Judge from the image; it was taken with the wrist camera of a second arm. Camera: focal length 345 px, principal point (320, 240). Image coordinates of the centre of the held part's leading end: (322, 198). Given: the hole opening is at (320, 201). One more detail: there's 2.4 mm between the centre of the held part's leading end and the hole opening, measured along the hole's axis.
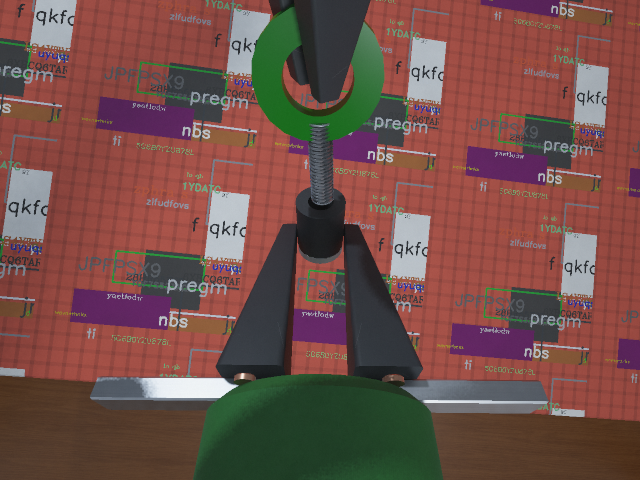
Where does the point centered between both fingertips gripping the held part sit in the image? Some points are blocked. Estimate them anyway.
(313, 89)
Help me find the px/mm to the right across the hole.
2.8
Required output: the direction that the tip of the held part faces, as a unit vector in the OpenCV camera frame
[0.04, 0.72, 0.70]
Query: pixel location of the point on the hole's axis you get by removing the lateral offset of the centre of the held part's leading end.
(320, 196)
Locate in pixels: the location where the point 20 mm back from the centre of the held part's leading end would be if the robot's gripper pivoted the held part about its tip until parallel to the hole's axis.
(323, 149)
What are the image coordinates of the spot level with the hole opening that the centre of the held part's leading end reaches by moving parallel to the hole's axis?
(322, 204)
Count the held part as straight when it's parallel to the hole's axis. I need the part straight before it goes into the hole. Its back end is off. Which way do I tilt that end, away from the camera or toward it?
Toward the camera.
